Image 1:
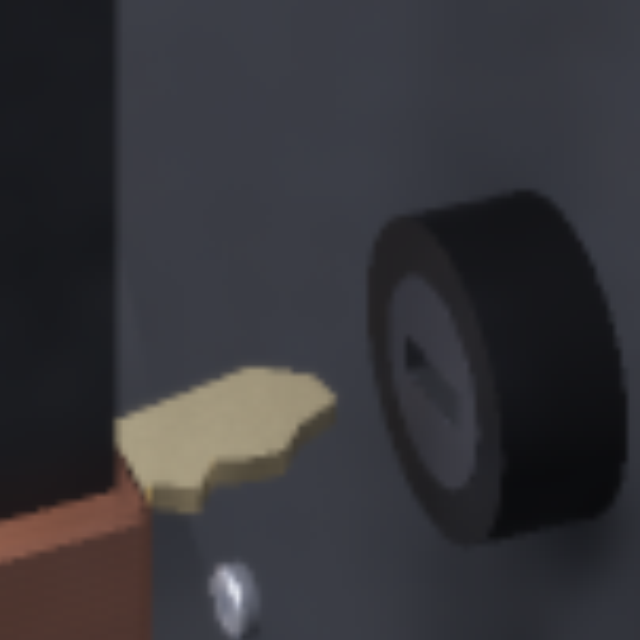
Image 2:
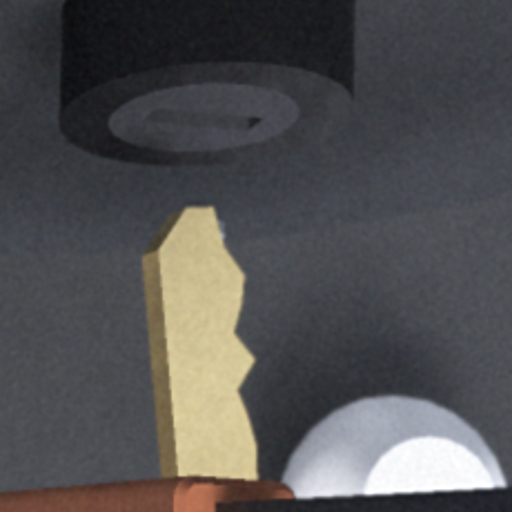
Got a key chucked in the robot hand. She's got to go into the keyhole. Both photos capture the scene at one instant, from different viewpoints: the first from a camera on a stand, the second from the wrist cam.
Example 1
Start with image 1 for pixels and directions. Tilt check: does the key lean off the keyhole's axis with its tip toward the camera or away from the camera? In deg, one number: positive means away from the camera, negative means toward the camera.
5
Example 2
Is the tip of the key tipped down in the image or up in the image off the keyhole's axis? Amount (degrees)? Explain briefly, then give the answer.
Tip at (325, 400)
10 mm back along its center line: (188, 455)
If it were straight, that would be at (177, 434)
The difference has a component of 23.5 px down in the image
At about 16.12 px/mm, that's 23.5 / 16.12 = 1.5 mm
Its tail end leans asin(1.5 / 10) = 9° that way, so its tip points up in the image
Answer: up, 9 degrees
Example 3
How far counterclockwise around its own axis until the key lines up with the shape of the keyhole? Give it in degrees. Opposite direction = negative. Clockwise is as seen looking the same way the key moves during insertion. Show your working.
Across its tip, its midline runs from (315, 388) to (335, 411)
Matched to the keyhole, that would run from (315, 392) to (335, 408)
So it's rolled about 13° clockwise
Answer: 13
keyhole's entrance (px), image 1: (433, 382)
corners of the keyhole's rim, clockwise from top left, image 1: (406, 332), (460, 396), (460, 433), (406, 369)
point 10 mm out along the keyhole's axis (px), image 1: (286, 415)
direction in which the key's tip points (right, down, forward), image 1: [0.83, -0.37, 0.42]
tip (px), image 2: (191, 211)
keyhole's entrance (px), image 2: (202, 119)
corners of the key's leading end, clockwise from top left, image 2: (169, 214), (186, 208), (213, 207), (195, 214)
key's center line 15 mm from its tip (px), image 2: (208, 410)
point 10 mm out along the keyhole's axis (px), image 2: (199, 250)
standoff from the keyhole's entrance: 7.1 mm
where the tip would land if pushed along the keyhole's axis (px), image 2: (193, 118)
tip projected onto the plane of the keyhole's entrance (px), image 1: (428, 377)
